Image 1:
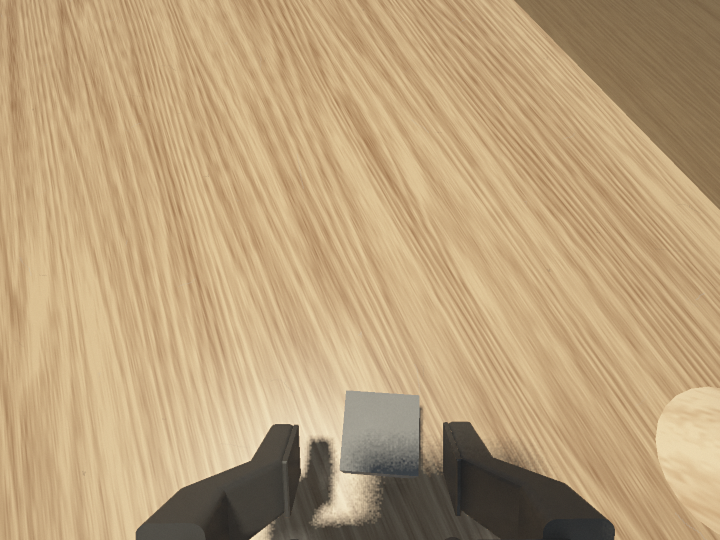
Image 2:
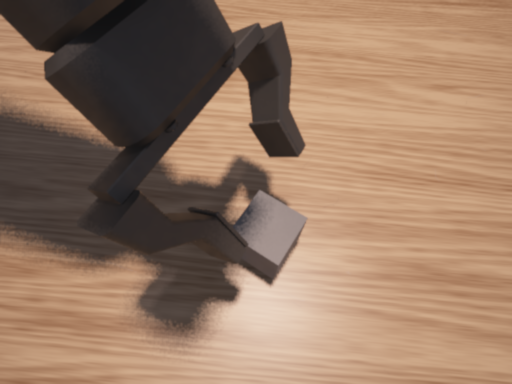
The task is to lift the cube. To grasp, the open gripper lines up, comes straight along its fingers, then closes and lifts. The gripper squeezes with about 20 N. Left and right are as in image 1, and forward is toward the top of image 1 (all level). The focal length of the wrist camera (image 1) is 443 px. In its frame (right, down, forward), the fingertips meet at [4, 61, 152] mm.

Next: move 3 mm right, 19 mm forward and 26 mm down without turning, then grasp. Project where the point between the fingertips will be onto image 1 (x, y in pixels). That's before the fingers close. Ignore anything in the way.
[376, 402]

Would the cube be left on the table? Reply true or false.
false

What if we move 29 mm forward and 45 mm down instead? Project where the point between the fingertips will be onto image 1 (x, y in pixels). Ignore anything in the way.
[370, 389]

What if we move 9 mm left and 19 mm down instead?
[347, 452]
